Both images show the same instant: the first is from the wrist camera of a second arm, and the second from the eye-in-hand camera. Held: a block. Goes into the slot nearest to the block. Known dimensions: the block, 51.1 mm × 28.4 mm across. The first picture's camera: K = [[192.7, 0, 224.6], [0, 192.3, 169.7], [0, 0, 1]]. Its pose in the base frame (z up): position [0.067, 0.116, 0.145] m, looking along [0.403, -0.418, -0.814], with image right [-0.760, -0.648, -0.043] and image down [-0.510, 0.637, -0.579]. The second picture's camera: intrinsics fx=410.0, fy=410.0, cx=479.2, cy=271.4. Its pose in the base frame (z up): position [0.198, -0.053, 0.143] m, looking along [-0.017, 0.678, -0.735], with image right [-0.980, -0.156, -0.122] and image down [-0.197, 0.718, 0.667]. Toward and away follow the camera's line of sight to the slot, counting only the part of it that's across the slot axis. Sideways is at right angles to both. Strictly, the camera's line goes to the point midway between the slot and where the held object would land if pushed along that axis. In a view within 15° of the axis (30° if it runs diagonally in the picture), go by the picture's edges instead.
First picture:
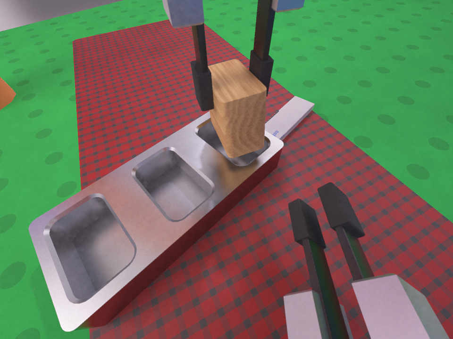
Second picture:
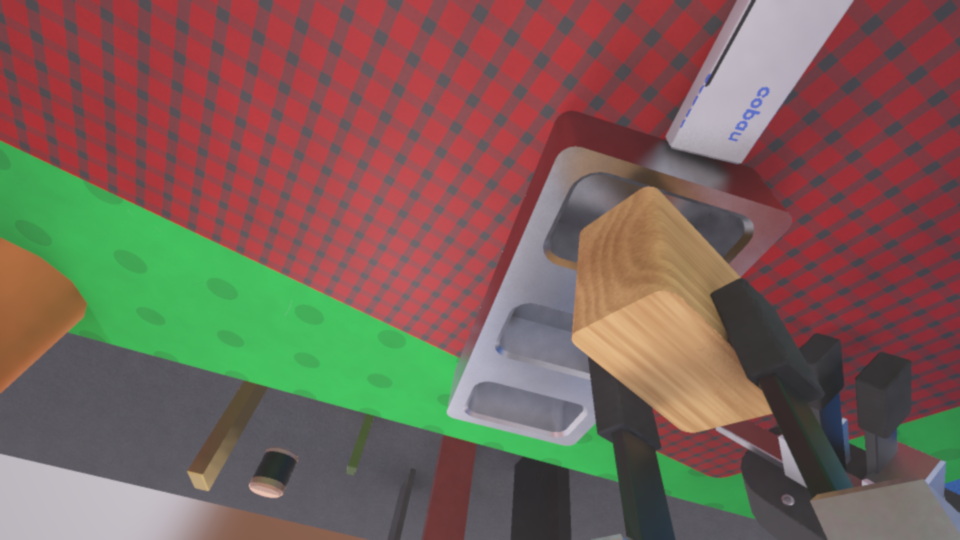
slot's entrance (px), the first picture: (231,136)
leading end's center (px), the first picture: (235,132)
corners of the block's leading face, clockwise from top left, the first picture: (210,120), (240,111), (265,147), (229,159)
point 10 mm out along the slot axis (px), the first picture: (231,127)
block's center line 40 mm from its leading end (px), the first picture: (230,85)
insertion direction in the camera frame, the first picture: [0.04, 0.58, 0.81]
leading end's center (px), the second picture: (661,259)
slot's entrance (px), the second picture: (642,242)
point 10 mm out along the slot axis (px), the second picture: (648,261)
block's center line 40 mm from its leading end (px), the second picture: (676,357)
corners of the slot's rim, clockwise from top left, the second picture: (584,172), (757,225), (690,298), (542,256)
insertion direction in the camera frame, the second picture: [0.12, -0.67, 0.73]
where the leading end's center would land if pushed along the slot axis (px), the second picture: (656,246)
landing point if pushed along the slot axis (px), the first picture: (235,139)
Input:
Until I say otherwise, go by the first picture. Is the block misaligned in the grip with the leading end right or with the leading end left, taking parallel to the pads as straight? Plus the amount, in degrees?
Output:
right, 4 degrees
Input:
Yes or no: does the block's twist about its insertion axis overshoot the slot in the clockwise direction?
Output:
Yes
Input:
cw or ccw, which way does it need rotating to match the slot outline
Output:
ccw
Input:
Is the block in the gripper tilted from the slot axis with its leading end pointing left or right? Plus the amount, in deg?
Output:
right, 5 degrees
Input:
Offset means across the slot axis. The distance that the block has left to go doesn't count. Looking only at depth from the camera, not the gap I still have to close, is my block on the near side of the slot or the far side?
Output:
It's on the near side.
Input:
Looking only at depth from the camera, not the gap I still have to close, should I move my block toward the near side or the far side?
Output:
Toward the far side.
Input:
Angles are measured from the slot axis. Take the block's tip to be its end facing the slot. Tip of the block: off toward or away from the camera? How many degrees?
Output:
Toward, 4°
